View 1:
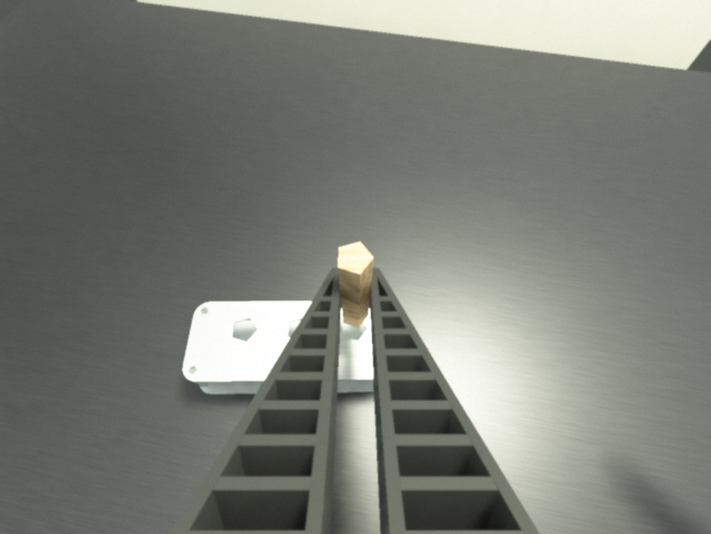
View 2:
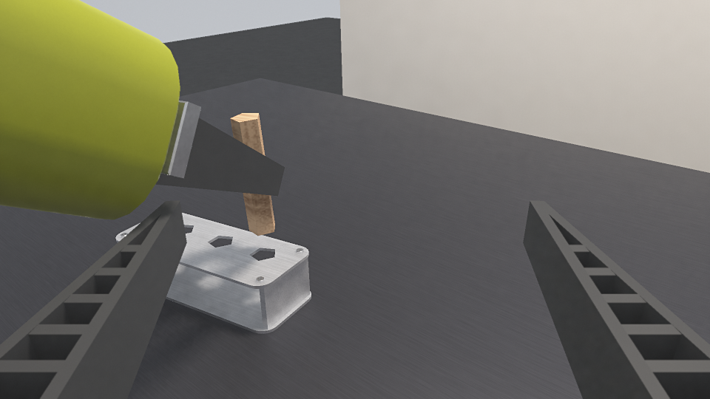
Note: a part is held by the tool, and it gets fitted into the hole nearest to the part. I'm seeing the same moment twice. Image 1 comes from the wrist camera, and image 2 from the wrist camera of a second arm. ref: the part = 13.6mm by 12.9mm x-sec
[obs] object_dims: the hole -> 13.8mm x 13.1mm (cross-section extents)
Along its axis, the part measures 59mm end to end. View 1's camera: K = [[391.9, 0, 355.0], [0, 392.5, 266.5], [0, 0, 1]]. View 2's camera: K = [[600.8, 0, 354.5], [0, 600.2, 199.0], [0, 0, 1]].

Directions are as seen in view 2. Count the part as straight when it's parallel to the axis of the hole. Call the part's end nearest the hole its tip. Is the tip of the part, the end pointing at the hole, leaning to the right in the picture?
Yes
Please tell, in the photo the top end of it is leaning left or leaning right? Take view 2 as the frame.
left
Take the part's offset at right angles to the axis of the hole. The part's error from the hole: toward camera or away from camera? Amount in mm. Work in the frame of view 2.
Away from camera, 1 mm.
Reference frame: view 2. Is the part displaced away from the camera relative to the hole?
Yes
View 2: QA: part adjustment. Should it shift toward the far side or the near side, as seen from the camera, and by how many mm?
Near side, 1 mm
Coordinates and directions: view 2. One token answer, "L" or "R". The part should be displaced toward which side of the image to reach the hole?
L
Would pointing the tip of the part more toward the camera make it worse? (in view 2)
No
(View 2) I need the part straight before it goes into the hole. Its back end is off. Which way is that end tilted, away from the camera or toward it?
Toward the camera.
